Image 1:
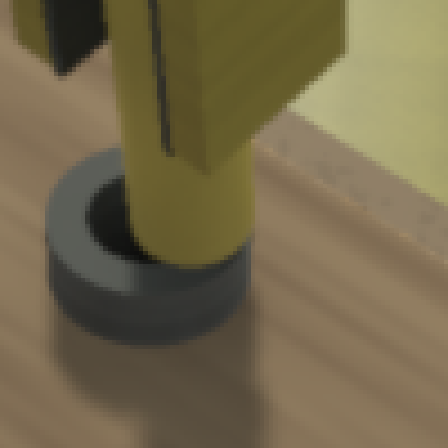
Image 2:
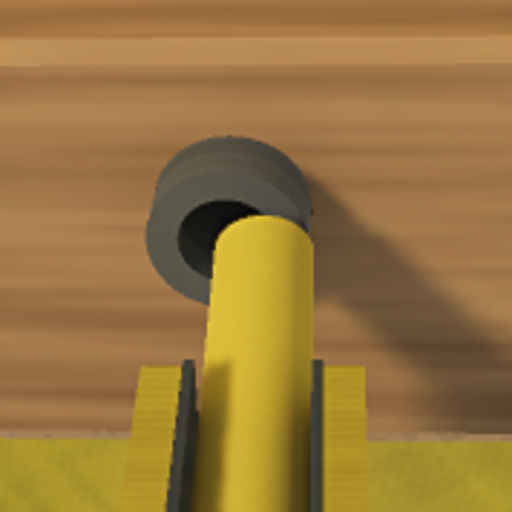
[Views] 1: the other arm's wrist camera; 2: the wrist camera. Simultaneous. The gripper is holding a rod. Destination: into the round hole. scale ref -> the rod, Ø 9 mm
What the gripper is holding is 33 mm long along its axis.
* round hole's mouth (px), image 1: (149, 216)
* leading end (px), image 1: (193, 215)
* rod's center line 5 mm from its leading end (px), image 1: (189, 172)
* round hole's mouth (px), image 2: (227, 241)
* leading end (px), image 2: (264, 252)
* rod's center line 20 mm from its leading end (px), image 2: (253, 448)
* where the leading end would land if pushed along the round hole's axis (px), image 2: (266, 236)
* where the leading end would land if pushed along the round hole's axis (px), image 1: (192, 237)

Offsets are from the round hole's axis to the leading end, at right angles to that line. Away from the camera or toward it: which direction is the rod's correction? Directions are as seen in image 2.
Away from the camera.

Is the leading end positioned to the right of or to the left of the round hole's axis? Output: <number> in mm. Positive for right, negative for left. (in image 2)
+4

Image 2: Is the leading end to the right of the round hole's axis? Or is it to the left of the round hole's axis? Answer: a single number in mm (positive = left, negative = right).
-4

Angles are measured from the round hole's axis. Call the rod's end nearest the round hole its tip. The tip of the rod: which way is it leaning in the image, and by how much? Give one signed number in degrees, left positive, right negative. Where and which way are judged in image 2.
2.9°

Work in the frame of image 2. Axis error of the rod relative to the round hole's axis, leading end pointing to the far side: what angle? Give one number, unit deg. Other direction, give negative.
-7.2

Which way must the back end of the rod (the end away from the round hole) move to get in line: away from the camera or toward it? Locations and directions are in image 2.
Toward it
